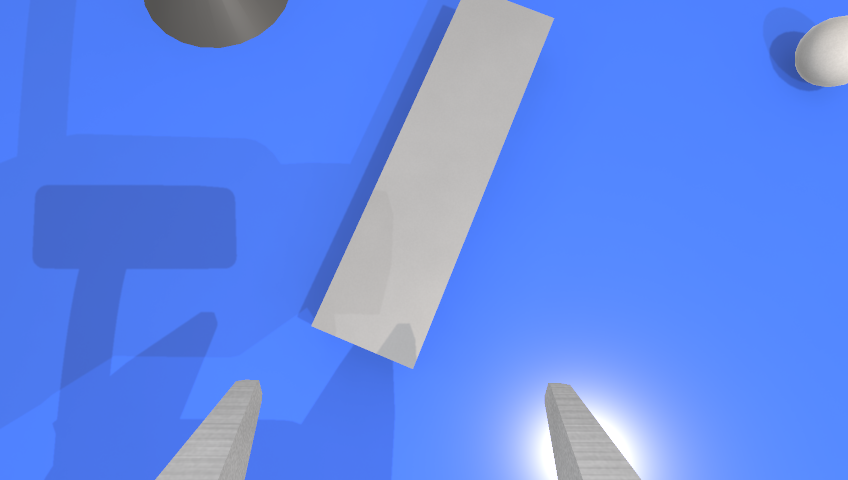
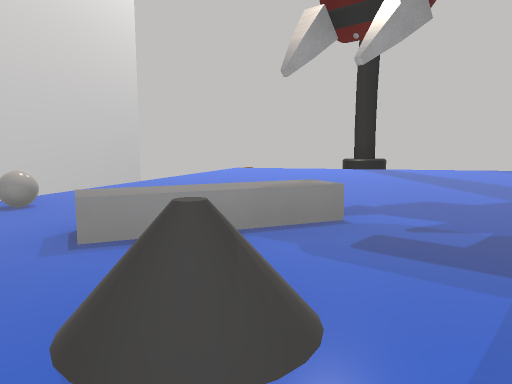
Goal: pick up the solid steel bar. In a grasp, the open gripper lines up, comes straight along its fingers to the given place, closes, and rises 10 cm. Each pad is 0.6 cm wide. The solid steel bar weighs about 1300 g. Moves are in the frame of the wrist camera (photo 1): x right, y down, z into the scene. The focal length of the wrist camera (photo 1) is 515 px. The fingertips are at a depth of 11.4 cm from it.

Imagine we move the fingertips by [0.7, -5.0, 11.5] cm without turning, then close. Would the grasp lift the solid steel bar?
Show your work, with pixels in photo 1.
Open fingertips: [358, 199] and [500, 202]
Their height above the table: 0.6 cm
Way in: a finger hits the solid steel bar at [346, 248].
Answer: No

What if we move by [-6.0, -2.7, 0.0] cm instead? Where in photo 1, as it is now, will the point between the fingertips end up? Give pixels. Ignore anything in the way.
[133, 267]

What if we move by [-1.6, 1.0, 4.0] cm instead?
[354, 383]

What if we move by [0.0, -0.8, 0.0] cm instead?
[404, 351]

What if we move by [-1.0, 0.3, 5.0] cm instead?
[377, 352]

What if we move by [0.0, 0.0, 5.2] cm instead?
[410, 341]

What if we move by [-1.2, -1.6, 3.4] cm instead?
[368, 299]

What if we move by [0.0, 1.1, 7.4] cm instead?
[412, 358]
